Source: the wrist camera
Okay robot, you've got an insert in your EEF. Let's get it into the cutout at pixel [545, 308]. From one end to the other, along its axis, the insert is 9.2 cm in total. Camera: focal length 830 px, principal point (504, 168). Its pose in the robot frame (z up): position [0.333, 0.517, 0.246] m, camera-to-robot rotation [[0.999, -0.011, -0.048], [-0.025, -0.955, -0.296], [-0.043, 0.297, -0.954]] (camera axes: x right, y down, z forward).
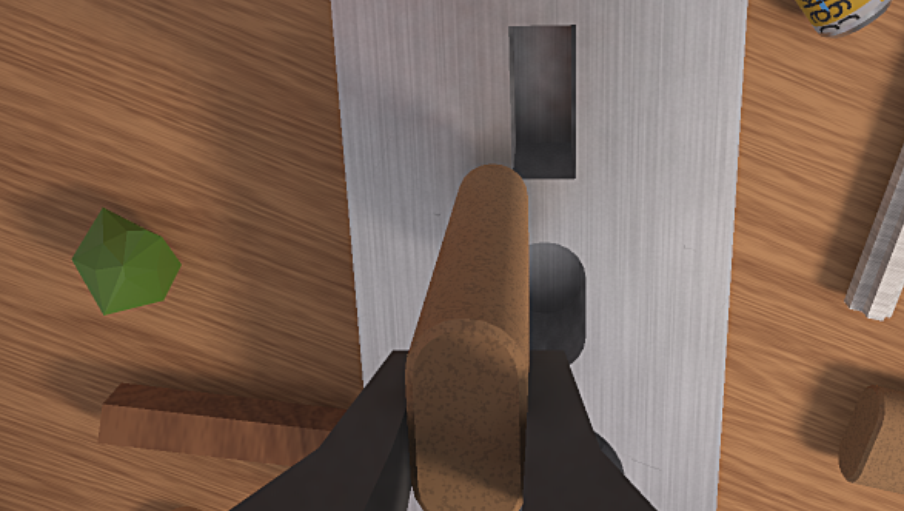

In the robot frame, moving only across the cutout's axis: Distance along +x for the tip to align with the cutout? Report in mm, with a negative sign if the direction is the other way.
12

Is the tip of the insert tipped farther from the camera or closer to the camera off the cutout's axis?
Farther

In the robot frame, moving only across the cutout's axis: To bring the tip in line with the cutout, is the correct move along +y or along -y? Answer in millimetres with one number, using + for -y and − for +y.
28

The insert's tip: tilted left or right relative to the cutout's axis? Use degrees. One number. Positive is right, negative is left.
-1

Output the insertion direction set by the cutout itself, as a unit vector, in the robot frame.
[0.00, 0.00, -1.00]

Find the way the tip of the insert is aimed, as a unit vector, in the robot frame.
[-0.02, -0.05, -1.00]

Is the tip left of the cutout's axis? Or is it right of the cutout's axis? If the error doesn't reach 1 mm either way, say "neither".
Left

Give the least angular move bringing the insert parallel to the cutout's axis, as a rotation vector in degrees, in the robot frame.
[3, -1, 0]

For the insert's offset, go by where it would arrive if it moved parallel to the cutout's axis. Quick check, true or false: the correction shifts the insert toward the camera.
False

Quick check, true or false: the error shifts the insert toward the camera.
True

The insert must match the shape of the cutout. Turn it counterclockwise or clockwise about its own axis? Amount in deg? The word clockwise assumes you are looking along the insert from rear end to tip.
0 degrees
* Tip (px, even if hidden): (494, 229)
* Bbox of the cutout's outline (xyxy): [504, 242, 586, 371]
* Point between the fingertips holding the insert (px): (479, 367)
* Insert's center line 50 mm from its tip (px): (483, 311)
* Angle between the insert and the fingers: 3 degrees
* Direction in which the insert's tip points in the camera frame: [0.03, -0.24, 0.97]
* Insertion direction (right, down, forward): [0.04, -0.30, 0.95]
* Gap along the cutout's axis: 11 mm
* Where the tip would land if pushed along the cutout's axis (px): (496, 213)
